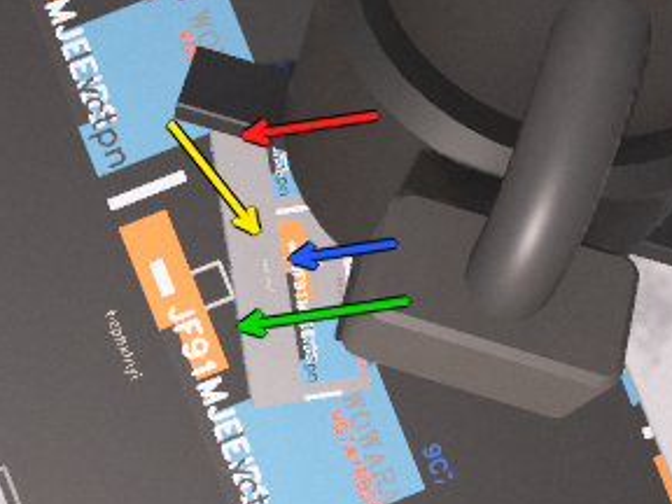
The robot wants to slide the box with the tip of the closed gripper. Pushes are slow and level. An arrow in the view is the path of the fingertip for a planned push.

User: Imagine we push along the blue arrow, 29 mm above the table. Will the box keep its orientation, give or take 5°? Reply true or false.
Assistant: true
